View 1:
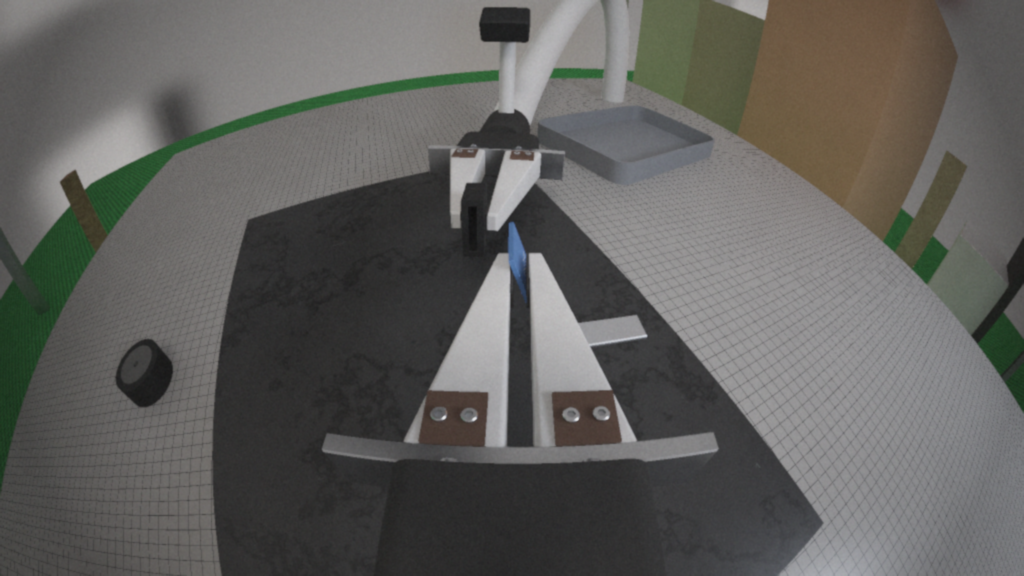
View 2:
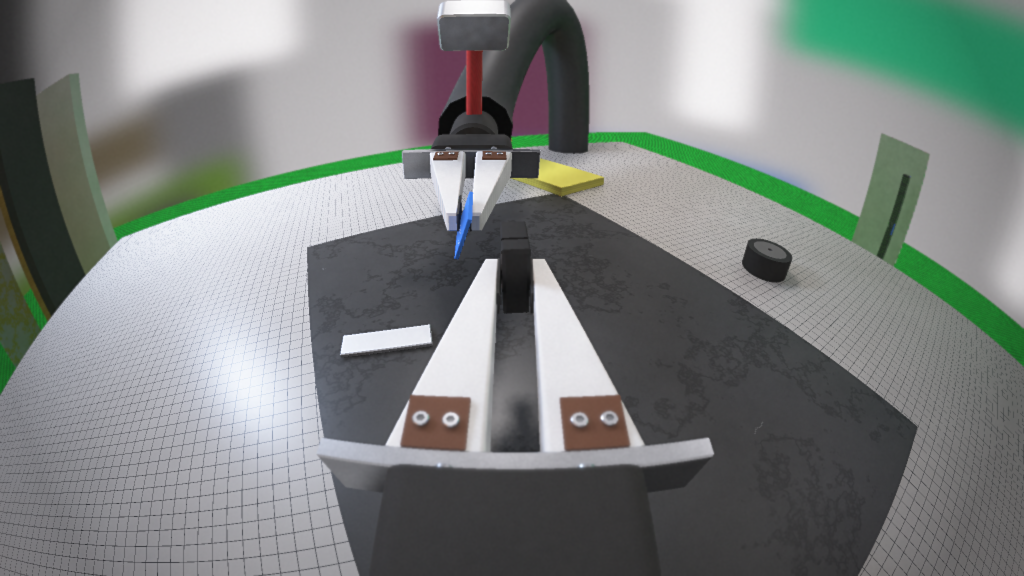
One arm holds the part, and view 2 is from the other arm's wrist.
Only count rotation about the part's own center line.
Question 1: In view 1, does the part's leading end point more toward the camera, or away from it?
Away

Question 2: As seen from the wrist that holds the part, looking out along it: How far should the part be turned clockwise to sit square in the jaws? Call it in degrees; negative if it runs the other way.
17.9
